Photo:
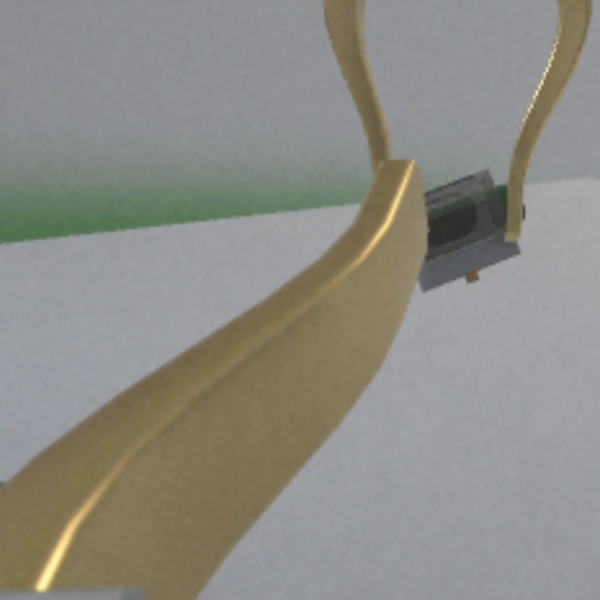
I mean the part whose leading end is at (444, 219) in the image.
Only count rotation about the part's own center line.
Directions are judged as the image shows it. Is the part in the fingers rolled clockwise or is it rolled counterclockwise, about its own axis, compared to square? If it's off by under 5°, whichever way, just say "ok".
counterclockwise
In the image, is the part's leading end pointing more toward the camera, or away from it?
toward
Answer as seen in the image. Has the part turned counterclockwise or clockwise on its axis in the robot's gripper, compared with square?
counterclockwise
